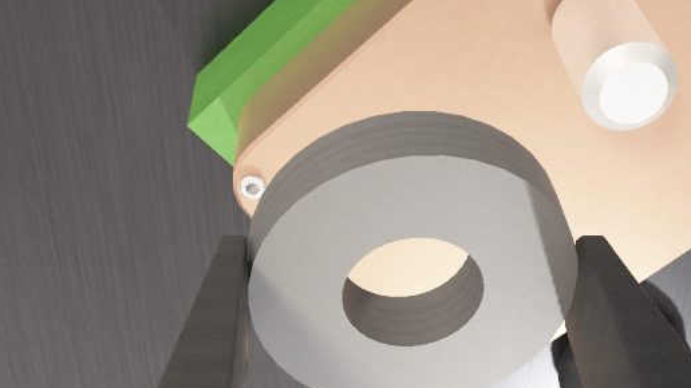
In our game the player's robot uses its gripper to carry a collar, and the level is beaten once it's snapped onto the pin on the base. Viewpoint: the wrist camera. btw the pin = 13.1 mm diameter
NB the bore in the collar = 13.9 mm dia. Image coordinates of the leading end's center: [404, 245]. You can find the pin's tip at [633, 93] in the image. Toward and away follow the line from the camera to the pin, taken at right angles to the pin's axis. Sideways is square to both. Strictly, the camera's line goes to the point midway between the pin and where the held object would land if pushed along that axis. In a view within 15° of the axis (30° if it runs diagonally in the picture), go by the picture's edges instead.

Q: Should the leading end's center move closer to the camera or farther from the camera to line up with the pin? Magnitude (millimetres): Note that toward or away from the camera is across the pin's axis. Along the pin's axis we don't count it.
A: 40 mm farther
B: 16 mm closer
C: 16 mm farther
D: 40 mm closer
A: C
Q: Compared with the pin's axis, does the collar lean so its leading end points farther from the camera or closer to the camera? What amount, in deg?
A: 5.3° closer
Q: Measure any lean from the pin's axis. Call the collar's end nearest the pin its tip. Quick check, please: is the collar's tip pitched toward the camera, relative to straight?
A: Yes
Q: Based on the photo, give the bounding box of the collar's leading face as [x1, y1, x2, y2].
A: [249, 110, 560, 357]
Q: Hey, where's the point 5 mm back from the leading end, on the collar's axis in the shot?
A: [409, 276]
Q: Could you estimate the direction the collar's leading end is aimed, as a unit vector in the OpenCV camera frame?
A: [-0.05, -0.66, 0.75]
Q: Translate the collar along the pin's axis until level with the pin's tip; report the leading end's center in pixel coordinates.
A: [381, 75]
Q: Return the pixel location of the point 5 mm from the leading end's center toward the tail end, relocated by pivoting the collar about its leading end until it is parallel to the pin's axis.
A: [407, 273]
